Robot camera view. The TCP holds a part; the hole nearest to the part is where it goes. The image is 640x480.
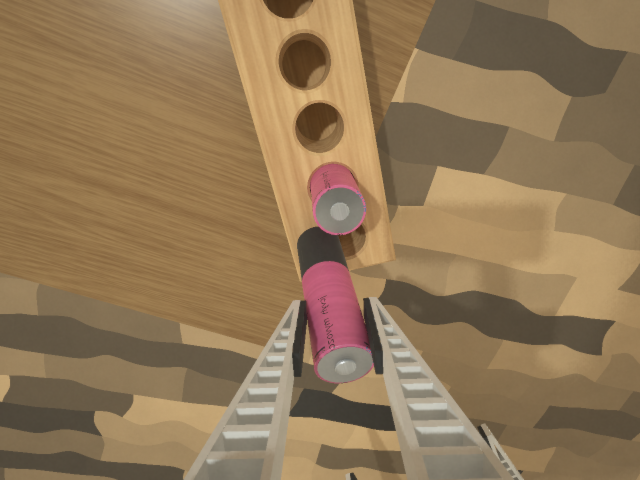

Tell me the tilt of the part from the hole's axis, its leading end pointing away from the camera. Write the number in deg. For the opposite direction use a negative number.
-12
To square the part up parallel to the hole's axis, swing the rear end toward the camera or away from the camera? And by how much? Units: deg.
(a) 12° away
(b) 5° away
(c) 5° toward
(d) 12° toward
d
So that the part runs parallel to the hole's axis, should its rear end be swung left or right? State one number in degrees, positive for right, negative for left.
-3
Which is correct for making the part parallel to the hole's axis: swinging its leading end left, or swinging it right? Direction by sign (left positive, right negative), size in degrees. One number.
-3
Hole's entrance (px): (344, 238)
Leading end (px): (318, 243)
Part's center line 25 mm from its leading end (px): (325, 277)
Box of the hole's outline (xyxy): [322, 218, 366, 258]
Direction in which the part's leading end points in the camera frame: [-0.12, -0.56, 0.82]
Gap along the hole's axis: 4.3 mm
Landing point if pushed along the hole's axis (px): (317, 240)
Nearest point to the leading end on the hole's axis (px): (345, 242)
